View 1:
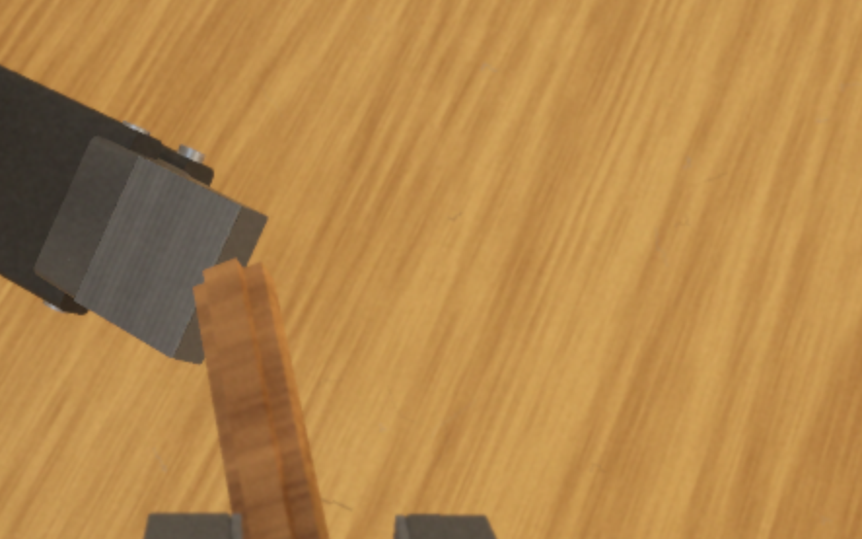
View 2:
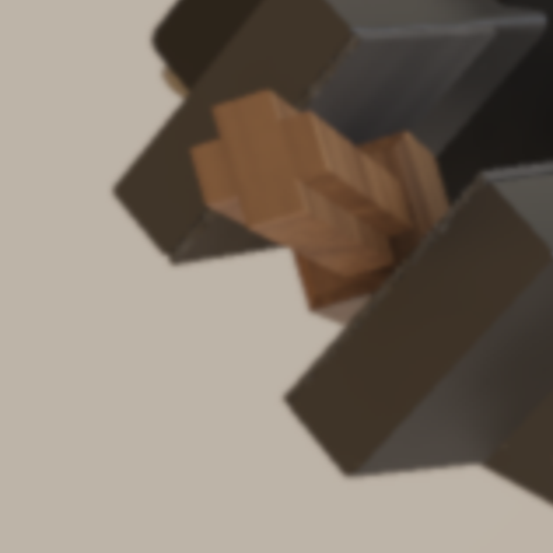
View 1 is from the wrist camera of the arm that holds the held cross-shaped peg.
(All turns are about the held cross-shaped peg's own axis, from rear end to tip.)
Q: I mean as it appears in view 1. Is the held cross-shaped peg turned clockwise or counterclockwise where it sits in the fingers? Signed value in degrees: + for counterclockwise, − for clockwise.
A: 24.7
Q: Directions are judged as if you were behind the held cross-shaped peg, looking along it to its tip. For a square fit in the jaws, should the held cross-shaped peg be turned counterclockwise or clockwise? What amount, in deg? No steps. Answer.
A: Clockwise, 24.7°
